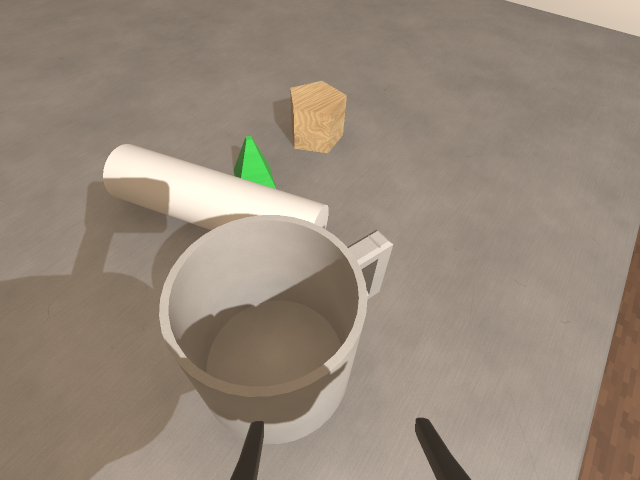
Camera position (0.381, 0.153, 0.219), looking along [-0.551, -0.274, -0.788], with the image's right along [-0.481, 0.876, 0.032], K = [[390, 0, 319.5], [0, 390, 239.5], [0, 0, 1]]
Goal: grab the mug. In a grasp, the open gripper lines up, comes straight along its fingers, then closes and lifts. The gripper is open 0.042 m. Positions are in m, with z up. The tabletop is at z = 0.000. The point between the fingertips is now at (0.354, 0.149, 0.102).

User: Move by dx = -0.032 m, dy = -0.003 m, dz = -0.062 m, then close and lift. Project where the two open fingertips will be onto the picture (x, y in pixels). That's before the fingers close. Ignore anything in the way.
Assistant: (309, 388) and (402, 387)

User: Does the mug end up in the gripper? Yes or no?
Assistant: No

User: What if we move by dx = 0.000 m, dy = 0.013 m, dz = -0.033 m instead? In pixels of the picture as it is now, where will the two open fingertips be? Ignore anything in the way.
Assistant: (304, 472) and (428, 469)

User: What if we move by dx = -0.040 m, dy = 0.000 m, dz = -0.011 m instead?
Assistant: (330, 328) and (447, 327)
